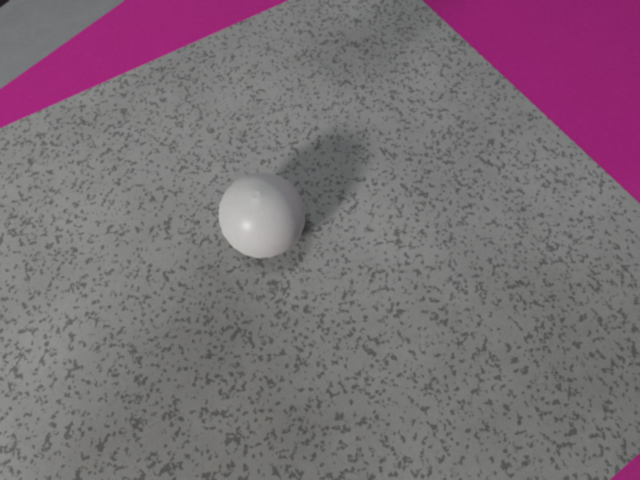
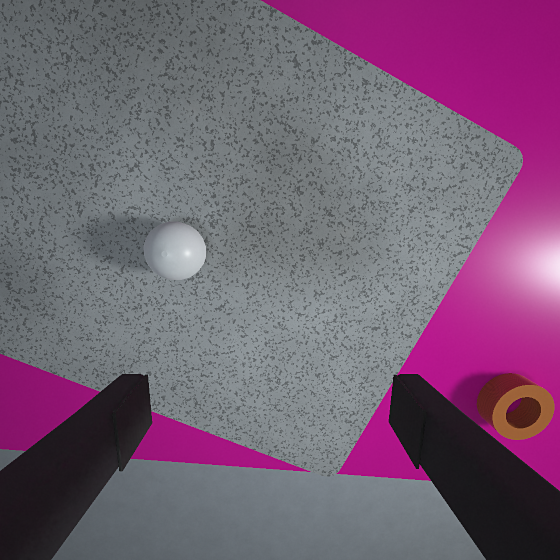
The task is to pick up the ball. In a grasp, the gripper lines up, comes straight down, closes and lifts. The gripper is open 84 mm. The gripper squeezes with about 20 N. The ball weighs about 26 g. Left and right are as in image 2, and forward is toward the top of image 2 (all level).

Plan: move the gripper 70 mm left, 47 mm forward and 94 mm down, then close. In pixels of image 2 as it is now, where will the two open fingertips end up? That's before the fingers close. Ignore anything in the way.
[101, 245] and [230, 246]

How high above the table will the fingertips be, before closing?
47 mm

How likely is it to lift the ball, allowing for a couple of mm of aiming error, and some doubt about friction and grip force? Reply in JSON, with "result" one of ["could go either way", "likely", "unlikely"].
{"result": "unlikely"}
